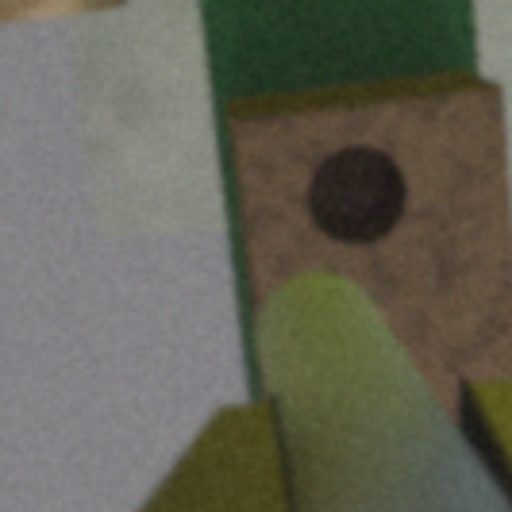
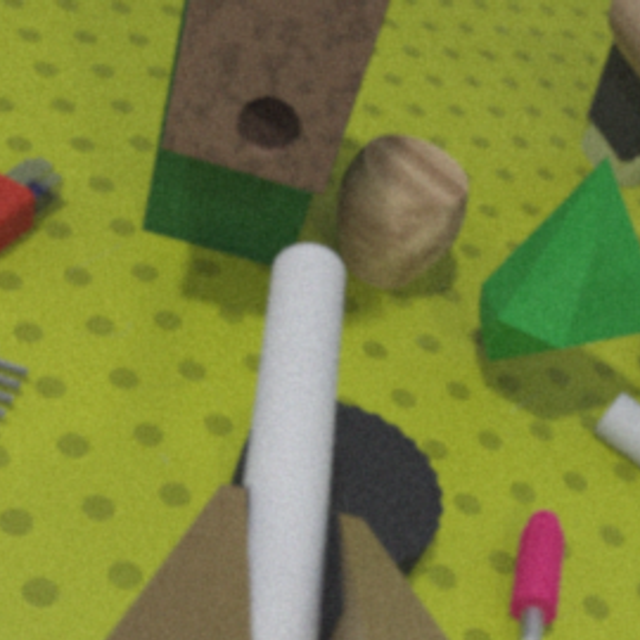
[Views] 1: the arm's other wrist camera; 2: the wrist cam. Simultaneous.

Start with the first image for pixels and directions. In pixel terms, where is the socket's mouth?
(357, 195)
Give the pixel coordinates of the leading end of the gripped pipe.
(317, 332)
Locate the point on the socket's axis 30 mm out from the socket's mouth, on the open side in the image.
(380, 227)
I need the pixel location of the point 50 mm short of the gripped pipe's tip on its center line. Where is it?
(359, 432)
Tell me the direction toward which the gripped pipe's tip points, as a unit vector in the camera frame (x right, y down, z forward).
[-0.03, -0.22, 0.98]
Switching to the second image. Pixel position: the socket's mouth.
(269, 127)
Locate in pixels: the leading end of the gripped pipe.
(309, 274)
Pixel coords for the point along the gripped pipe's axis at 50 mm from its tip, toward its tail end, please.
(287, 475)
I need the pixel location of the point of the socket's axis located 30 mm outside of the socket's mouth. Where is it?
(258, 205)
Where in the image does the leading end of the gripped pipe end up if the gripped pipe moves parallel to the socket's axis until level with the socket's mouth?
(322, 115)
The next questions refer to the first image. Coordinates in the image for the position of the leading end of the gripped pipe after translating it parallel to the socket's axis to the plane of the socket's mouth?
(289, 249)
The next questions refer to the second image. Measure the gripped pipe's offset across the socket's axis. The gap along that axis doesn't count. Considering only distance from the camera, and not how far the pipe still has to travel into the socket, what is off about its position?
It is too close to the camera
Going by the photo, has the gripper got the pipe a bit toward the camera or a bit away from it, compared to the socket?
A bit toward the camera, 5 mm.
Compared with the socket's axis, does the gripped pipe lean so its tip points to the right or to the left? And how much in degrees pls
right, 1 deg
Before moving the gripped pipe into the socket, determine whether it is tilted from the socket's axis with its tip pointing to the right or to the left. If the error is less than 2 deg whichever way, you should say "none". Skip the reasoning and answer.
none
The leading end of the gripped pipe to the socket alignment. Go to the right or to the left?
left
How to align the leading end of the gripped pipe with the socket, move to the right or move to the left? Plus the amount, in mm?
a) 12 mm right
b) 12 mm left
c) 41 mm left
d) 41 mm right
b
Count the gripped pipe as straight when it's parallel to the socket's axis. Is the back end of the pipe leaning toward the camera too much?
No
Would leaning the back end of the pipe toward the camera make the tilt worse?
No
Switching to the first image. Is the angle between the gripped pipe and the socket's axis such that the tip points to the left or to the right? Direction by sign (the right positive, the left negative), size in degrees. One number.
0
